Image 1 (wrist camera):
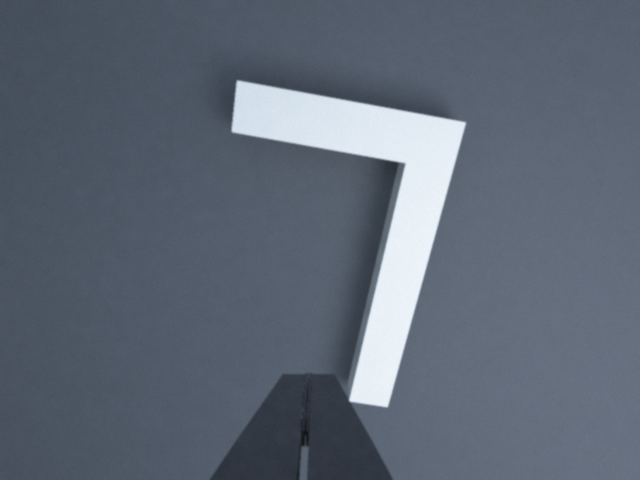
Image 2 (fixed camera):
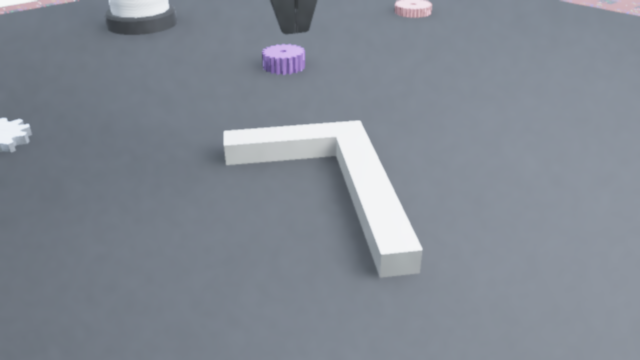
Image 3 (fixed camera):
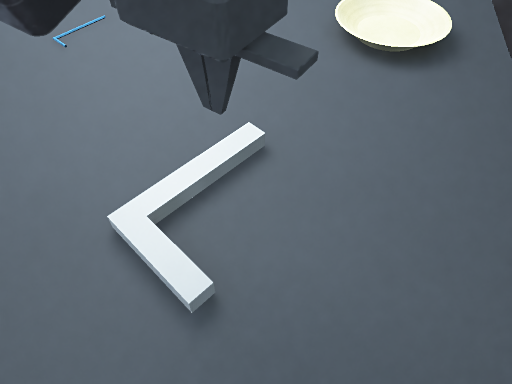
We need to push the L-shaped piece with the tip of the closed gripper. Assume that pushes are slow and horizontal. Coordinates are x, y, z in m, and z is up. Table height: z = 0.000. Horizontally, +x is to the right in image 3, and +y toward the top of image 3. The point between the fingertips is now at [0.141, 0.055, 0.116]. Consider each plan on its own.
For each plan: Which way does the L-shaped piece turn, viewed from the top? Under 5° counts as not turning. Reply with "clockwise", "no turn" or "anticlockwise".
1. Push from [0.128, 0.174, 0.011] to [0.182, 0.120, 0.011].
clockwise
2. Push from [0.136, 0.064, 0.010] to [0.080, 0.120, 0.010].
anticlockwise
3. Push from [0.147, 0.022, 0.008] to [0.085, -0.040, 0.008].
clockwise
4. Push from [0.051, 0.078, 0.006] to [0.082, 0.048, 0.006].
anticlockwise
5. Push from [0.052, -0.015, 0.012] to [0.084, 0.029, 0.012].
no turn
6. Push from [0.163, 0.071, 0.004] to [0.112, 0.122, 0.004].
anticlockwise
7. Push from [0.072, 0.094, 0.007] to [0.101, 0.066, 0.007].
no turn
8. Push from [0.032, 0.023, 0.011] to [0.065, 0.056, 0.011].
clockwise
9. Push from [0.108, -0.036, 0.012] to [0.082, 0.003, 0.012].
no turn
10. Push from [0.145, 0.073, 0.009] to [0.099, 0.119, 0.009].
anticlockwise
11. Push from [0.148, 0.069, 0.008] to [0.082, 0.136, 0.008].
anticlockwise
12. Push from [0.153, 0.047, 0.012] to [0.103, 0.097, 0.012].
anticlockwise
